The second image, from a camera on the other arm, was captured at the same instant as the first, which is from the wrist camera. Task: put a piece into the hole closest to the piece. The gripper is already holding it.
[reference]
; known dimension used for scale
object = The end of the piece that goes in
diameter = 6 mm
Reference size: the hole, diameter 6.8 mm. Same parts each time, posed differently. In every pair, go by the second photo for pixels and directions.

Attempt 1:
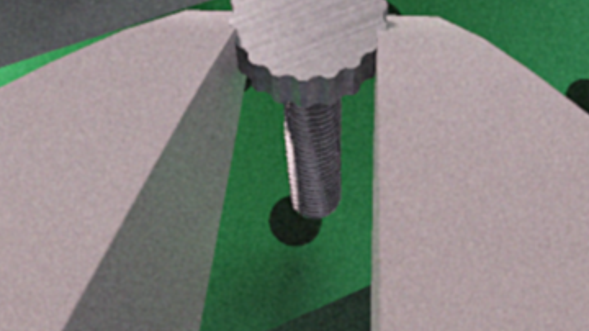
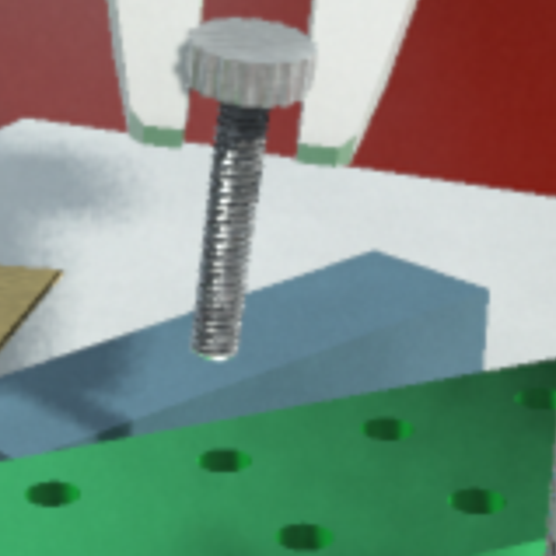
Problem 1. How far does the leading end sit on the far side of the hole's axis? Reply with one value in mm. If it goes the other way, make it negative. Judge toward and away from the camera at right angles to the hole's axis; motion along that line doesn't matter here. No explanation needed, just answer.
2
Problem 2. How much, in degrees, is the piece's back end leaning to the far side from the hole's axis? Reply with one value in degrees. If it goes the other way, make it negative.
-5

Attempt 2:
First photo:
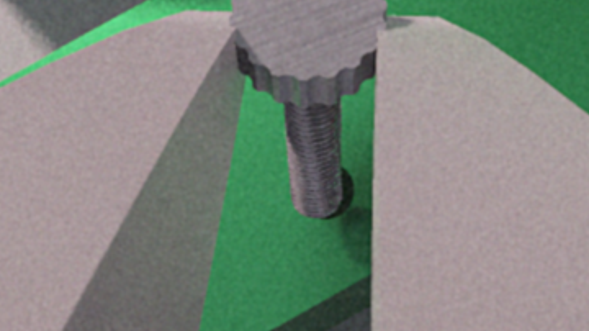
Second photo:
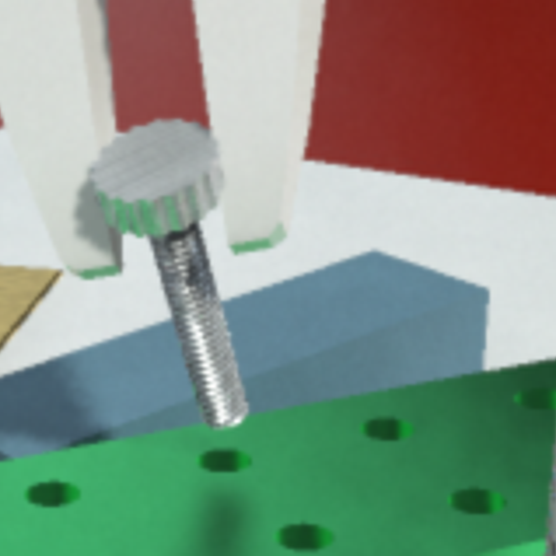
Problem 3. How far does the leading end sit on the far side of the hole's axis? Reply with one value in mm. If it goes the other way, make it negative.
1
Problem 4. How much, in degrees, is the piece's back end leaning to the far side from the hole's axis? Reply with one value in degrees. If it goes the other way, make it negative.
-18
